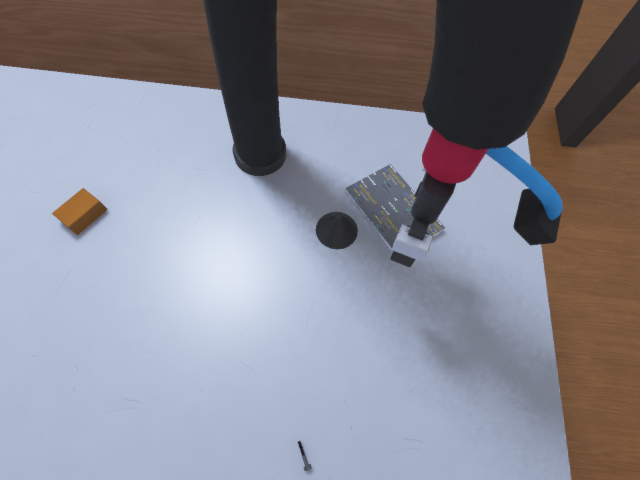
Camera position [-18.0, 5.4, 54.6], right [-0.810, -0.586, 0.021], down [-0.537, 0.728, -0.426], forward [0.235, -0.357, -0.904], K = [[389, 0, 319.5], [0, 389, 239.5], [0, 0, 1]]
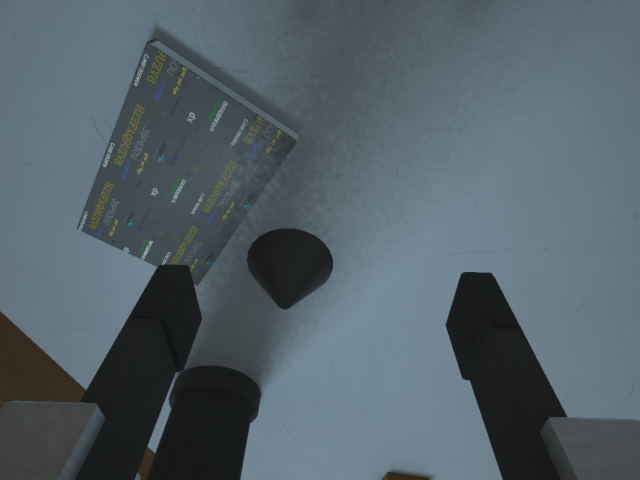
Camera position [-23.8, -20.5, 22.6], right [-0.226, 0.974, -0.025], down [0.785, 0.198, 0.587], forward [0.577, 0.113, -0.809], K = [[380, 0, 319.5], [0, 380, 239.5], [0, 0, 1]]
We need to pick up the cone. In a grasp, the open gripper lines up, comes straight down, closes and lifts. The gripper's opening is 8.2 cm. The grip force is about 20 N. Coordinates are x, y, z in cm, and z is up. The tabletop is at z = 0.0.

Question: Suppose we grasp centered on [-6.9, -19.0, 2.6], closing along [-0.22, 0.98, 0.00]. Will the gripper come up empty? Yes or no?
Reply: Yes
